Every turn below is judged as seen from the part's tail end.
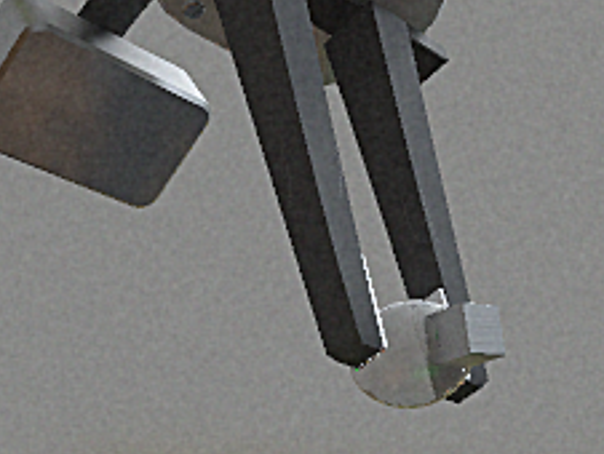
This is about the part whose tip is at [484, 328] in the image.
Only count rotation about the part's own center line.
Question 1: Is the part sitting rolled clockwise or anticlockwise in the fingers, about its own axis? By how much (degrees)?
Clockwise, 12 deg
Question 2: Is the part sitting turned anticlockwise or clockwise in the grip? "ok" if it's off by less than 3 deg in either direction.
Clockwise
